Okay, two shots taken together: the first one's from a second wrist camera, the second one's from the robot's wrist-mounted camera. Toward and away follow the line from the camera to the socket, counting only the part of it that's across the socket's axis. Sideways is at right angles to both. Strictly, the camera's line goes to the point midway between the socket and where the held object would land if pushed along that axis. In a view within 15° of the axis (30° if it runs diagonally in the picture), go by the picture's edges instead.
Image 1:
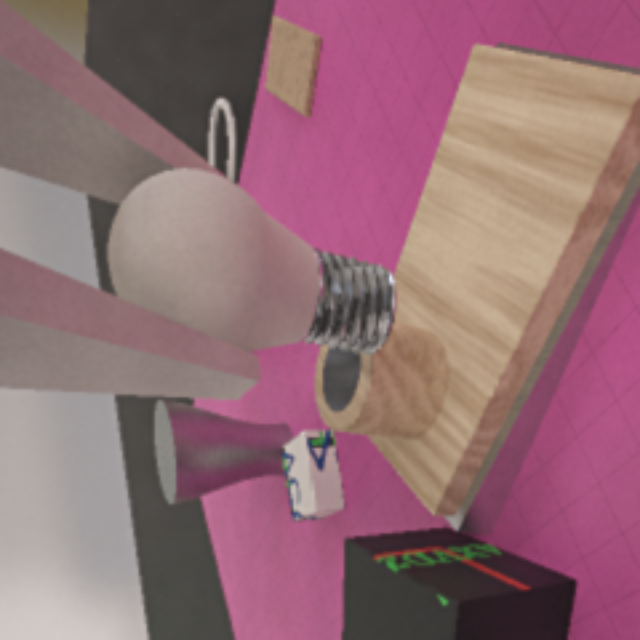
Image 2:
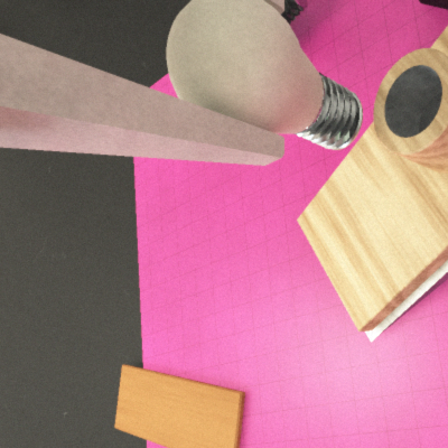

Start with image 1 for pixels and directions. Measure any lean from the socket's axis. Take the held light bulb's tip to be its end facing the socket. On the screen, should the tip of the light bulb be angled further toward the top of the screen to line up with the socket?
No
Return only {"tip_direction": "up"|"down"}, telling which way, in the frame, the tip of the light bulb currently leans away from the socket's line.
{"tip_direction": "up"}
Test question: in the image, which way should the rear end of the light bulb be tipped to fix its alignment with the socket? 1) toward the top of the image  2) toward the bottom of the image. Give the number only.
1
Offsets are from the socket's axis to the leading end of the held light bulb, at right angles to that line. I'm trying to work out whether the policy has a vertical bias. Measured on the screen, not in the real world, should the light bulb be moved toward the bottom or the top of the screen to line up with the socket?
Bottom
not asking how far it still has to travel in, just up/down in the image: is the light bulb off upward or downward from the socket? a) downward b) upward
b
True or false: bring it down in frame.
True
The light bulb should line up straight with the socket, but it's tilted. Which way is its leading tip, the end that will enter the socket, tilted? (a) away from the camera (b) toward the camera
b
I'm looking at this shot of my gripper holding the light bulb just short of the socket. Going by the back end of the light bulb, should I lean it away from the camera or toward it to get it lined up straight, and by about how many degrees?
Toward the camera, 2°
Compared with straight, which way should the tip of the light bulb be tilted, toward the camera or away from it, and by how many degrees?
Away from the camera, 2°
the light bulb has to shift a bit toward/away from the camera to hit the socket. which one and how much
away, 14.2 mm
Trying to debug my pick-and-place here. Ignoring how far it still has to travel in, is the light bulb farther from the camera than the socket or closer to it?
Closer
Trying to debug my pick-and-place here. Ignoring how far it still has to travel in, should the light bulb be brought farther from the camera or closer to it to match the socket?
Farther
